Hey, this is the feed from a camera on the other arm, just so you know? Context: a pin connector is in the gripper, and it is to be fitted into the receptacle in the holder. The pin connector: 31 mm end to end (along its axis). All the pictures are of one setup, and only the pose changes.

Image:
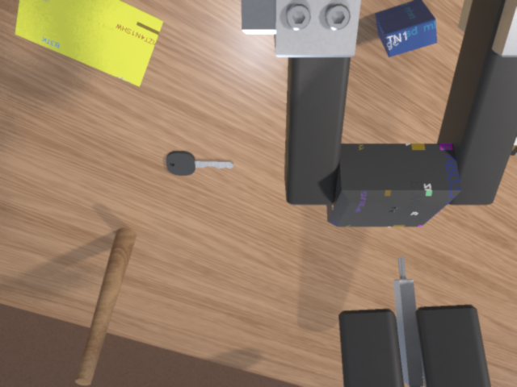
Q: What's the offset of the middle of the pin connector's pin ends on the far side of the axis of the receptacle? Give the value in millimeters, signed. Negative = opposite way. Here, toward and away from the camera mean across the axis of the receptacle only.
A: 1.0
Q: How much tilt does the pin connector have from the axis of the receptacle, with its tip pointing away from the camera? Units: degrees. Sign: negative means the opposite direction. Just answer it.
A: -9.2
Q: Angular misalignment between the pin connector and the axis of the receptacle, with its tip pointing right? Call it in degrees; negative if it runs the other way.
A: 1.1
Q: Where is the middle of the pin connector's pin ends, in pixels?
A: x=400, y=257
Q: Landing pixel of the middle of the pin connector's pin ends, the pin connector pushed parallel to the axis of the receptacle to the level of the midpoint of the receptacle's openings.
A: x=395, y=210
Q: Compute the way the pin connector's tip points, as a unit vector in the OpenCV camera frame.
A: [-0.03, -0.98, 0.20]

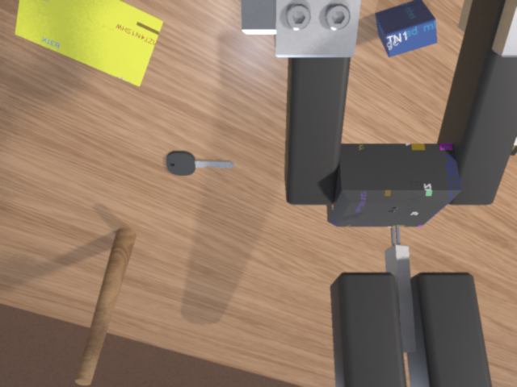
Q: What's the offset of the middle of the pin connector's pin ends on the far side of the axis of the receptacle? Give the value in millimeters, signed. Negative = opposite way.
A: -1.2
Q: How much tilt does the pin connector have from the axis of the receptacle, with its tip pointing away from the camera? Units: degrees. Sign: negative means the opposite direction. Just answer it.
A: 1.3
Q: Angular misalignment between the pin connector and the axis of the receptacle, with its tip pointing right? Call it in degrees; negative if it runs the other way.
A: 2.5
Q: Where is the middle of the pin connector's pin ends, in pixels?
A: x=394, y=226
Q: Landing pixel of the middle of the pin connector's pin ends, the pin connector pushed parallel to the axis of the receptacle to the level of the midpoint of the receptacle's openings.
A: x=392, y=208
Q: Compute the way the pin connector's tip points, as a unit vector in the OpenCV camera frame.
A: [0.05, -0.93, 0.36]

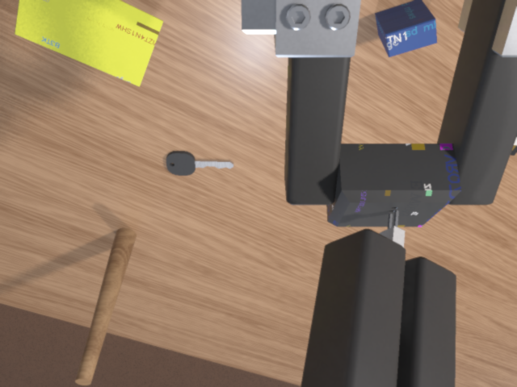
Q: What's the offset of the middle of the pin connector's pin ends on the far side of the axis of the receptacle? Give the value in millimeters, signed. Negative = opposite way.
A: 1.5
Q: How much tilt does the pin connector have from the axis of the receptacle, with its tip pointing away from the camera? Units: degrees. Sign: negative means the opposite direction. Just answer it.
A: 12.3
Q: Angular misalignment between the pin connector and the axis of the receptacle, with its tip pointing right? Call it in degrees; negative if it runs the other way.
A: 9.5
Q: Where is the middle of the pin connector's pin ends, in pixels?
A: x=393, y=212
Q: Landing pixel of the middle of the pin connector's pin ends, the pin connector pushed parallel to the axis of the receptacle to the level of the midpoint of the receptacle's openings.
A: x=393, y=211
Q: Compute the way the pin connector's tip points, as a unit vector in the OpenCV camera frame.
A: [0.22, -0.85, 0.48]

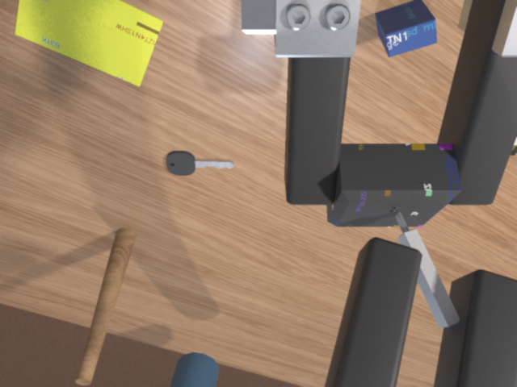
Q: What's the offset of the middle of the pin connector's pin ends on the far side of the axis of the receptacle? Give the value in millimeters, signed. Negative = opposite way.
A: 3.3
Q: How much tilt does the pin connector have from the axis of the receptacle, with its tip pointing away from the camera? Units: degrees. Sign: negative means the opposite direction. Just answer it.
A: -6.3
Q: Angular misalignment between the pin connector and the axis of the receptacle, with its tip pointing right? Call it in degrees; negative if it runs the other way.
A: -17.7
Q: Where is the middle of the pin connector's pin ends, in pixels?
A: x=397, y=214
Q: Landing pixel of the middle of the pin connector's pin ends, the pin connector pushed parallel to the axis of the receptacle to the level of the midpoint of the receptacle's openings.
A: x=397, y=213
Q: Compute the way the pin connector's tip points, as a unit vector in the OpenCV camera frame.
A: [-0.32, -0.89, 0.33]

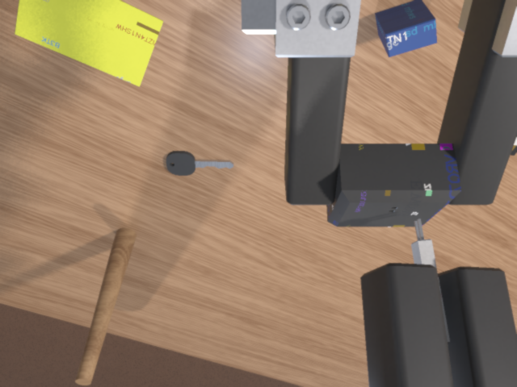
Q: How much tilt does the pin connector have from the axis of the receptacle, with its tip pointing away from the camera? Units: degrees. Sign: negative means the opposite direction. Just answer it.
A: -7.6
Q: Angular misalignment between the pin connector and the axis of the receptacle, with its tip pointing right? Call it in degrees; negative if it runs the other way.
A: -2.5
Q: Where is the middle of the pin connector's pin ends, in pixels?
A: x=417, y=220
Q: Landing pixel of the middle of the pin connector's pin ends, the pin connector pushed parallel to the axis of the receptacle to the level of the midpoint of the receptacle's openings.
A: x=415, y=209
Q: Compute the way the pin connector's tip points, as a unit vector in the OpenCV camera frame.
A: [-0.08, -0.97, 0.24]

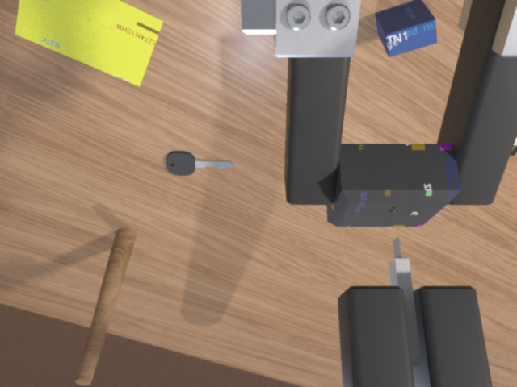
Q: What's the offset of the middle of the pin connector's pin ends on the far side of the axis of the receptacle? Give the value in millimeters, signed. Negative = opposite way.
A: 0.0
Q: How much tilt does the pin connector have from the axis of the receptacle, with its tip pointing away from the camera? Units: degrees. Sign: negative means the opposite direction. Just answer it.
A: 0.0
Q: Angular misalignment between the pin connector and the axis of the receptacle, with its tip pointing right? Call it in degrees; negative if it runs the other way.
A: 0.0
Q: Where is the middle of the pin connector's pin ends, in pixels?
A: x=396, y=238
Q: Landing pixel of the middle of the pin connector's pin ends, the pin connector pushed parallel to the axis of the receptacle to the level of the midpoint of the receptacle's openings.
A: x=392, y=209
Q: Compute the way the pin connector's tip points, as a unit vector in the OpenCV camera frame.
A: [0.00, -0.94, 0.35]

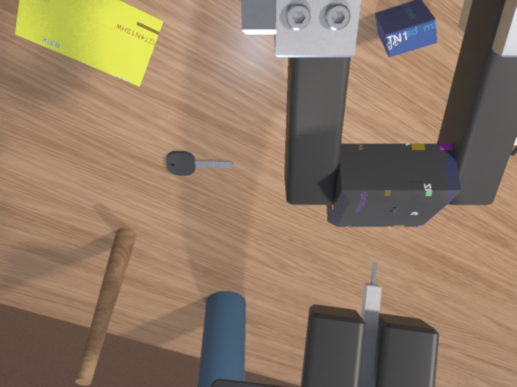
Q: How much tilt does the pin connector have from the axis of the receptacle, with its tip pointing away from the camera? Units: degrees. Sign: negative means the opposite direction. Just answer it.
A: -13.2
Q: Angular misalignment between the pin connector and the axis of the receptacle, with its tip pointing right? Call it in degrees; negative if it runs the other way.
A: 11.0
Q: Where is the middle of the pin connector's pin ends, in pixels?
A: x=374, y=262
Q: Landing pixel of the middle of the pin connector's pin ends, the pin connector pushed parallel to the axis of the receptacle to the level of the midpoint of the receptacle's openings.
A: x=370, y=210
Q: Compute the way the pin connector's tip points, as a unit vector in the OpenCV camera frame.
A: [0.12, -0.99, 0.09]

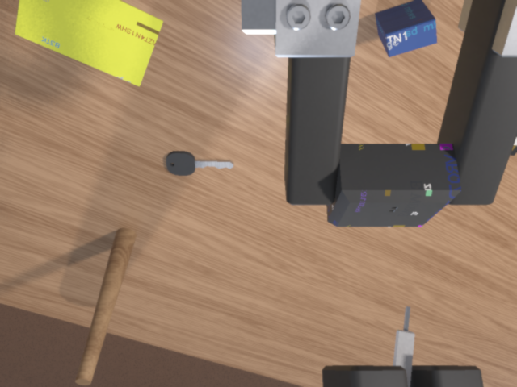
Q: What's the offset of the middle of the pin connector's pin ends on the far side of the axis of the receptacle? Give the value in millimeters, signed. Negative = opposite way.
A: -3.3
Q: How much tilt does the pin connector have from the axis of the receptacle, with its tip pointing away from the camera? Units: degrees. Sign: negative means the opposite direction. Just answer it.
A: -4.7
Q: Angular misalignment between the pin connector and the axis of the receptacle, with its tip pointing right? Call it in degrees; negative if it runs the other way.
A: 11.8
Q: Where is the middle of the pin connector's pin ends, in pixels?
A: x=407, y=306
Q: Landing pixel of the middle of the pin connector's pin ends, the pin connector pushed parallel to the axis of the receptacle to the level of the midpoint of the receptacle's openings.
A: x=396, y=205
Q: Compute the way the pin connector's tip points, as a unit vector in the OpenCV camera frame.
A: [0.17, -0.96, 0.21]
